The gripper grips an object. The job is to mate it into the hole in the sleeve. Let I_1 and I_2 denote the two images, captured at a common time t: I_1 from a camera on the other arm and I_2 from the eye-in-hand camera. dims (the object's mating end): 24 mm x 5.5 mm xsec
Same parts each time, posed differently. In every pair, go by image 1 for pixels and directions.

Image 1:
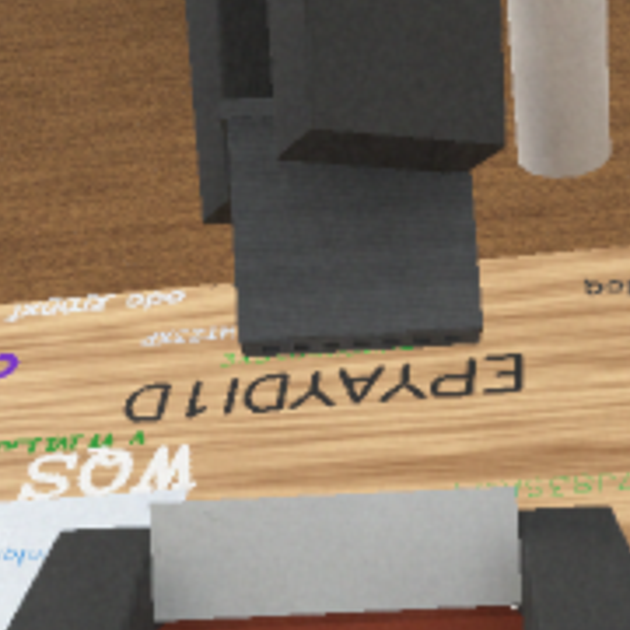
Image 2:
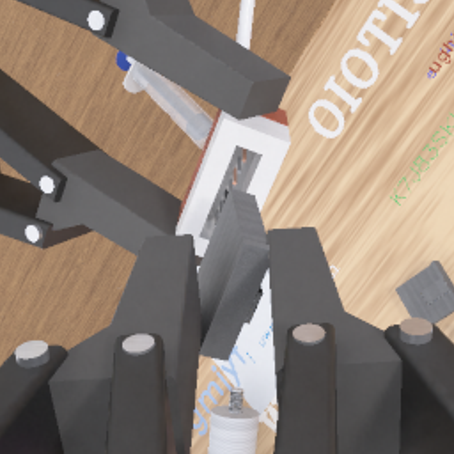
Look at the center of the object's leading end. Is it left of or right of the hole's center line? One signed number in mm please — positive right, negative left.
+3

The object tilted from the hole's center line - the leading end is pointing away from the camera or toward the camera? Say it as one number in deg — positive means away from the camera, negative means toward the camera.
-7.0

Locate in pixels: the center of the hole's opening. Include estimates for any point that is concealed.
(337, 500)

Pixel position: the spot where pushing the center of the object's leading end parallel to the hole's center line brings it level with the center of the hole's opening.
(368, 499)

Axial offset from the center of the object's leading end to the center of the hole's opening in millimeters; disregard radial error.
16 mm

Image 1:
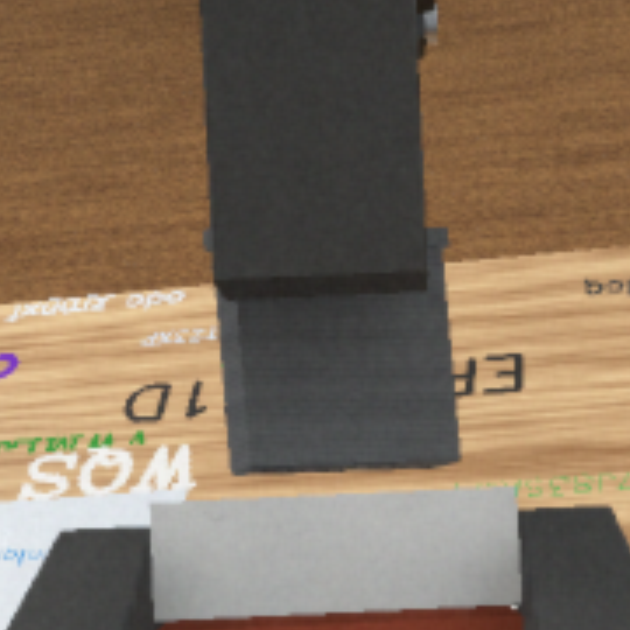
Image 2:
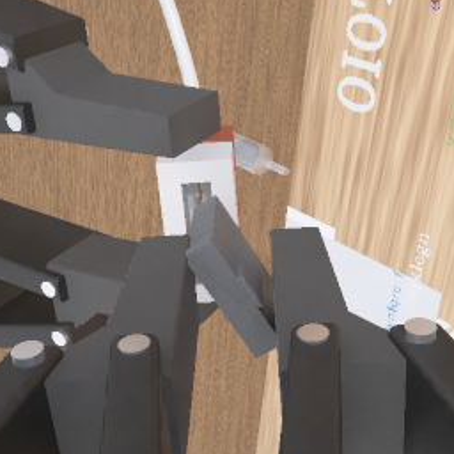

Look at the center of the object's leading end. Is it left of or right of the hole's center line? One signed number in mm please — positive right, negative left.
+1

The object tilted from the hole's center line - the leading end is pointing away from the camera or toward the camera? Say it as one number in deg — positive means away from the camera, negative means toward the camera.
-0.2

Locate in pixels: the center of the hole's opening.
(337, 500)

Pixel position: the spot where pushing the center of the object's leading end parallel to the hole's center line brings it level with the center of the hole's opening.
(350, 505)

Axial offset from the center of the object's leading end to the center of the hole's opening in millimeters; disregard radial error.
4 mm
